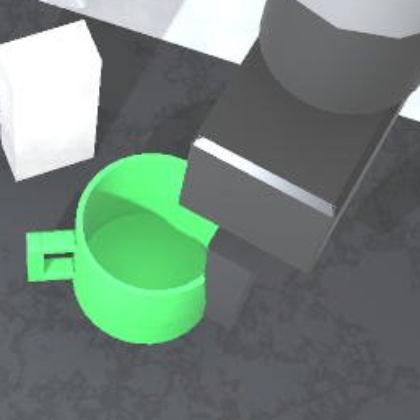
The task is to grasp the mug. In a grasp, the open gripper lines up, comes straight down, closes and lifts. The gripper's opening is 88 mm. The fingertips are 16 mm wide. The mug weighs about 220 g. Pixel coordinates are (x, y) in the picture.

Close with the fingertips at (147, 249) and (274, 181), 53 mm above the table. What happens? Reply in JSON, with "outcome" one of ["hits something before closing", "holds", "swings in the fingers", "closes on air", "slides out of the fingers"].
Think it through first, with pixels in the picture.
Way in: clear.
The fingers overlap it by 27 mm from their tips.
Width at the pads: 4 mm
Once gripped, the pads press on it about 5° from head-on.
Weight: about 220 g
Center of mass: (138, 256), 47 mm horizontally from the middle of where it's gripped
The pads can hold that.
Answer: {"outcome": "holds"}
